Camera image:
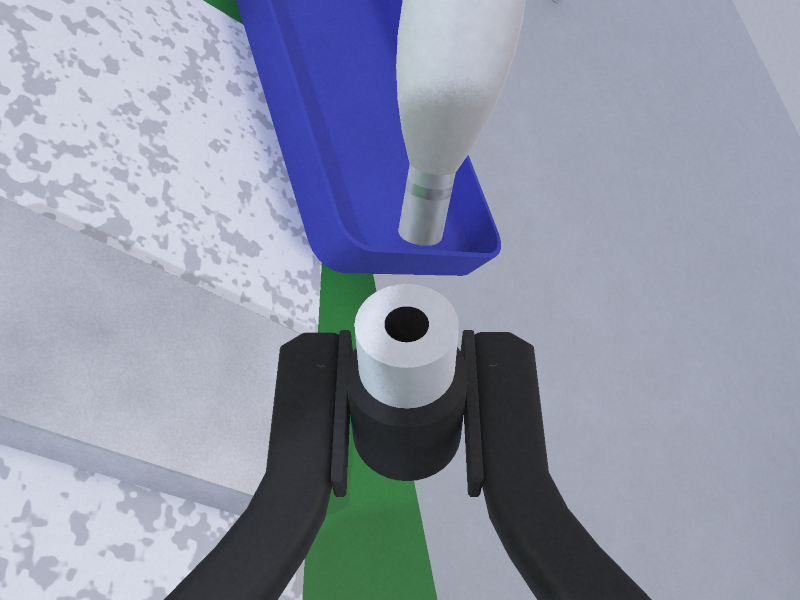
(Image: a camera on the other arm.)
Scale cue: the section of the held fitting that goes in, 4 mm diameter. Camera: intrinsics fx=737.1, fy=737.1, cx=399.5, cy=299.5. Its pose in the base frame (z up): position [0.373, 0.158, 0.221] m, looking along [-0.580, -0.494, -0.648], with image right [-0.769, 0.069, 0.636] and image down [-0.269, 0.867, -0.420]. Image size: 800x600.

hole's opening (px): (406, 324)
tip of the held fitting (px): (419, 235)
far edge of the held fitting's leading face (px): (418, 225)
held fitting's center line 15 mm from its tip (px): (451, 70)
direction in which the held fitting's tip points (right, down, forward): [-0.15, 0.84, 0.52]
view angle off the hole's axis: 37 degrees
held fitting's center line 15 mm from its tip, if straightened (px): (422, 97)
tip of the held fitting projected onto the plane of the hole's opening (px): (418, 314)
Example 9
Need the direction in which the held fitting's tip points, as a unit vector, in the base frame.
[-0.41, 0.46, -0.79]
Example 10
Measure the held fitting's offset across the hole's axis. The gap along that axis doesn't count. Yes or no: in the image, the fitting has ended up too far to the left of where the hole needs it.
No
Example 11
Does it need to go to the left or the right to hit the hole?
left
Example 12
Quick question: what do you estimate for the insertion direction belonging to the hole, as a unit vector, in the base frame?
[-0.63, 0.15, -0.76]
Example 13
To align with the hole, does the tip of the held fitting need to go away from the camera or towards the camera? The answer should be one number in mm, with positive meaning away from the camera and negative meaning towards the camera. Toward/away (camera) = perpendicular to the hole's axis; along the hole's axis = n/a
-1
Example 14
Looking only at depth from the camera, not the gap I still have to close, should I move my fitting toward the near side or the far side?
Toward the near side.
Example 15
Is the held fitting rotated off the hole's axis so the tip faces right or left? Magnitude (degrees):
left, 9 degrees
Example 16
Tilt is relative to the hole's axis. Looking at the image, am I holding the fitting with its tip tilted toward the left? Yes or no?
Yes
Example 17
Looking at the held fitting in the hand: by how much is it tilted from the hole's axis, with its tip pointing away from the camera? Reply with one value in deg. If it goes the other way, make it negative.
-20
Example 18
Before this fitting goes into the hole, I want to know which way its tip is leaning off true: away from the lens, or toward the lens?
Toward the lens
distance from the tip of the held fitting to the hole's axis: 2 mm
